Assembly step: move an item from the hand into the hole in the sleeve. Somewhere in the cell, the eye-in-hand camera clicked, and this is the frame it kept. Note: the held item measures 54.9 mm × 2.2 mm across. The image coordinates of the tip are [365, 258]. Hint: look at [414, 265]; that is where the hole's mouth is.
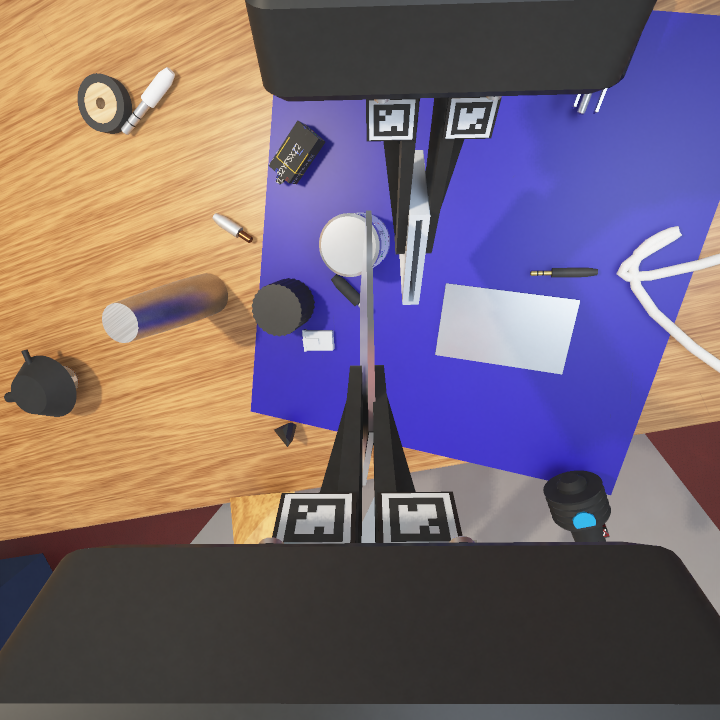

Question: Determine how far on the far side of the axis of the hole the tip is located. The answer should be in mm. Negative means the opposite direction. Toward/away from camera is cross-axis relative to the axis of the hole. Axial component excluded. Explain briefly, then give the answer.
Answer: Tip at [365, 258], hole at [414, 265]
Gap along the axis ≈ 7.8 mm
Pushed straight in, it lands at [364, 245]
Its miss has a component of 22.5 px closer to the camera
Scale that way ≈ 1.51 px/mm
Offset = 22.5 / 1.51 = 14.9 mm
Answer: -14.9

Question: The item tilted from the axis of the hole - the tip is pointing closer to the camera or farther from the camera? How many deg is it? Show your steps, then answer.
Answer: If it were straight, the item would be seen about 47° from end-on
It's seen about 47° from end-on
Its tail end leans 47 - 47 = 0°
Answer: 0°

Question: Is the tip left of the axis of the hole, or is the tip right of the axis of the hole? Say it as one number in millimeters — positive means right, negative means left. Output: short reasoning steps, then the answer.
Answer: Tip at [365, 258], hole at [414, 265]
Gap along the axis ≈ 7.8 mm
Pushed straight in, it lands at [364, 245]
Its miss has a component of 48.8 px left
Scale that way ≈ 2.18 px/mm
Offset = 48.8 / 2.18 = 22.4 mm
Answer: -22.4

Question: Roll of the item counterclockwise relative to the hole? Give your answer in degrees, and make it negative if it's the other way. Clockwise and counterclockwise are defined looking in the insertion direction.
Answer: -4
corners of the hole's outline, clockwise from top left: [416, 220], [422, 220], [413, 301], [408, 301]
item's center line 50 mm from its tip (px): [365, 355]
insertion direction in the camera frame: [0.00, -0.86, 0.51]
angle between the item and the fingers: 31°
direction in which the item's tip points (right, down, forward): [0.00, -0.86, 0.51]
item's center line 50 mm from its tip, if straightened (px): [365, 355]
